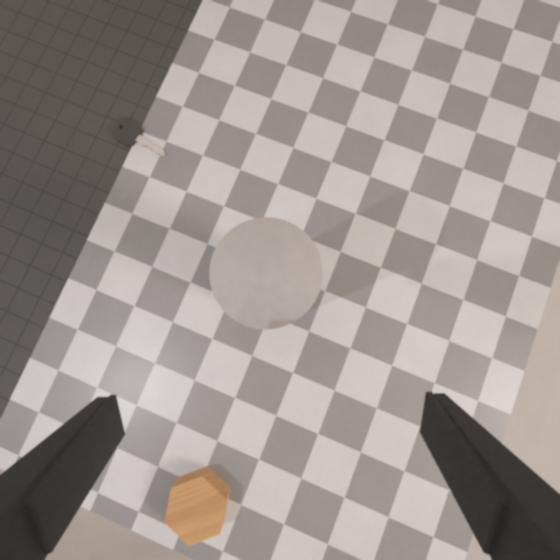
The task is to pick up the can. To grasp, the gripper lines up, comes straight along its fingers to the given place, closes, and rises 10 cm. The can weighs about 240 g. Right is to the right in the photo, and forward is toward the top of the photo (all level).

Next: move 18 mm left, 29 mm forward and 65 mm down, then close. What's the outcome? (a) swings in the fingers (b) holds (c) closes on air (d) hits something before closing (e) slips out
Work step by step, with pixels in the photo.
Open fingertips: [157, 316] and [327, 313]
Their height above the table: 117 mm
Way in: clear.
The fingers overlap it by 18 mm from their tips.
They meet a corner or a slope.
That's too steep for friction to hold.
Answer: e

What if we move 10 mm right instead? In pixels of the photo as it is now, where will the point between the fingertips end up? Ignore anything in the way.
[305, 413]

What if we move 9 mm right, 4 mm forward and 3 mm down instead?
[302, 396]

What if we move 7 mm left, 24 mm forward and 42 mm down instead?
[258, 324]

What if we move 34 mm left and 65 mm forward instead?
[165, 200]
